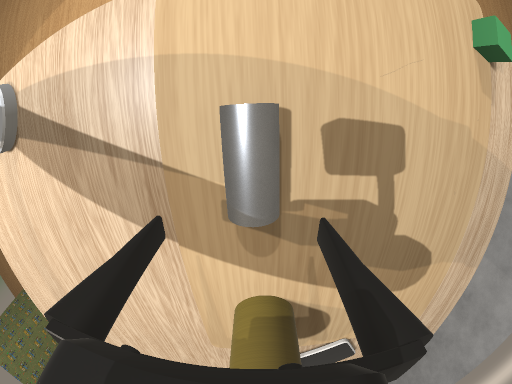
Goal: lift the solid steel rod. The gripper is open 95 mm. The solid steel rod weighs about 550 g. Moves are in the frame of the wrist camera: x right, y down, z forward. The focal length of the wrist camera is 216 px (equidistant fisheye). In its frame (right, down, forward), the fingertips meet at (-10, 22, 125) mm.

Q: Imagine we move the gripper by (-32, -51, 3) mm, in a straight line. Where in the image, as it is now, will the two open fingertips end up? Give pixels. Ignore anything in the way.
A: (126, 149) and (265, 144)

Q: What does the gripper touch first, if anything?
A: The solid steel rod
